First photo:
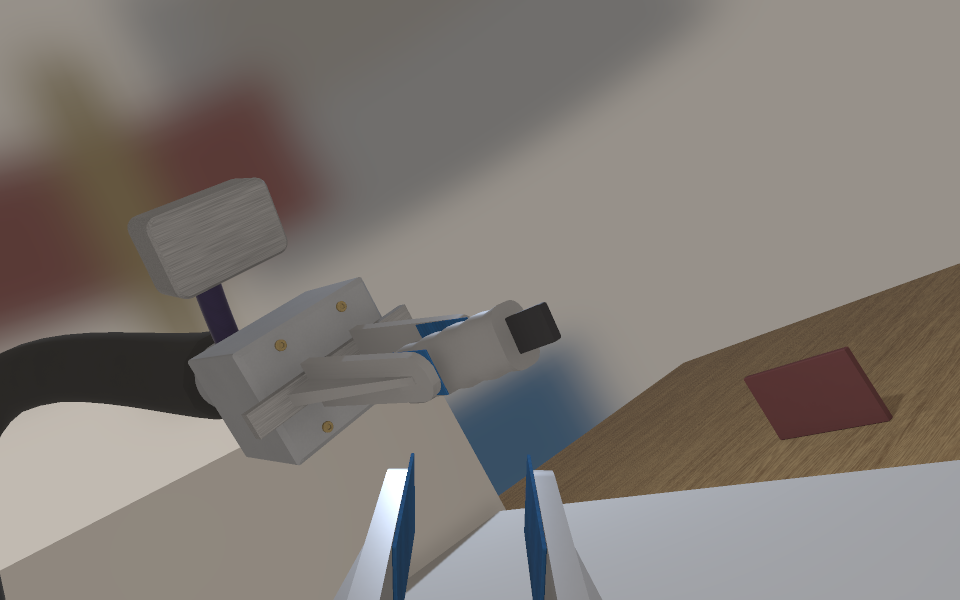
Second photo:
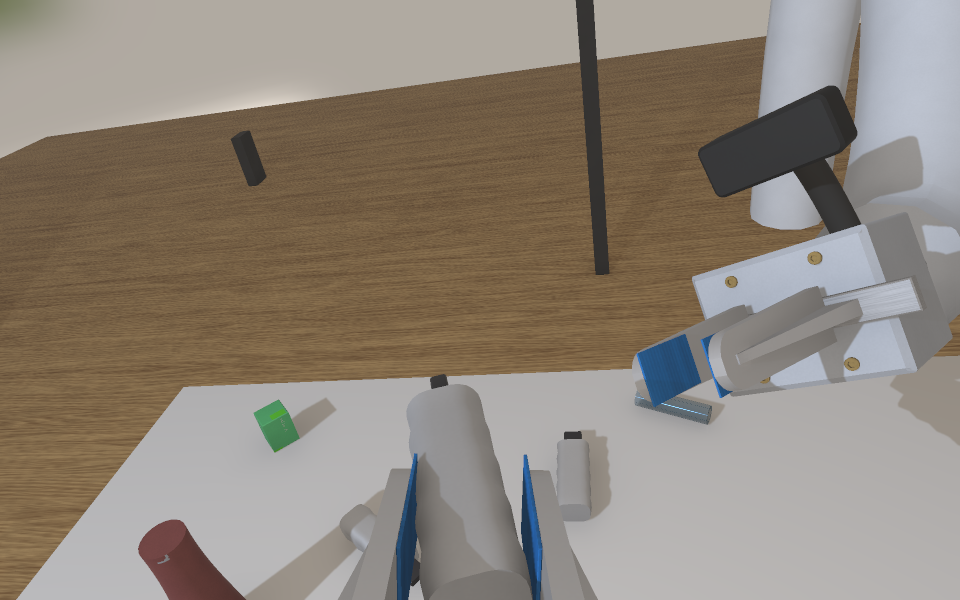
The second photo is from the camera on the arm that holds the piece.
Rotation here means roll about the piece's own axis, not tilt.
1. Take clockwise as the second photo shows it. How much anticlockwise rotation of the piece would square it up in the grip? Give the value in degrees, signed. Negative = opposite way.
-12
